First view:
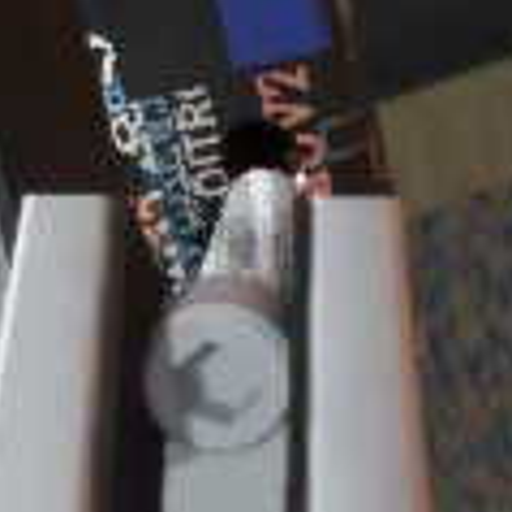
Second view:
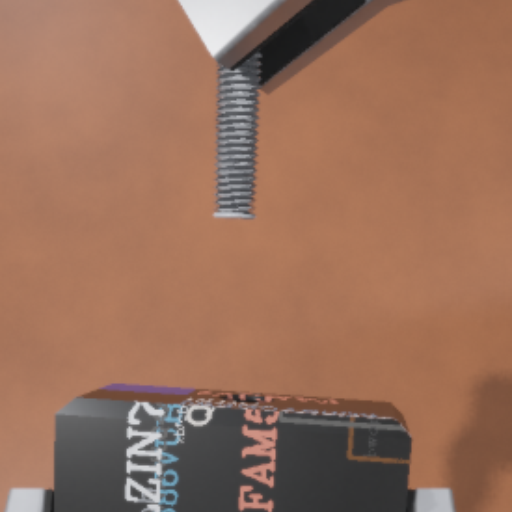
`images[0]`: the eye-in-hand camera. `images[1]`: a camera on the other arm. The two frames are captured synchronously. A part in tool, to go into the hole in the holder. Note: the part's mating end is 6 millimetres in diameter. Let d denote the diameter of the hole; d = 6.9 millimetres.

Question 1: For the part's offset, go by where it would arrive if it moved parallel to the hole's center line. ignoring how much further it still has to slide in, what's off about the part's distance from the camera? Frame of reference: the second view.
it's too far
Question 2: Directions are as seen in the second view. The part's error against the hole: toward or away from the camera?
Away
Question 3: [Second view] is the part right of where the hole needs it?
no
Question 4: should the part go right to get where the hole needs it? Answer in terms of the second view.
yes
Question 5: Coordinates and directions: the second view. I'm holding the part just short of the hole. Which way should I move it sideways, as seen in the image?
Right.
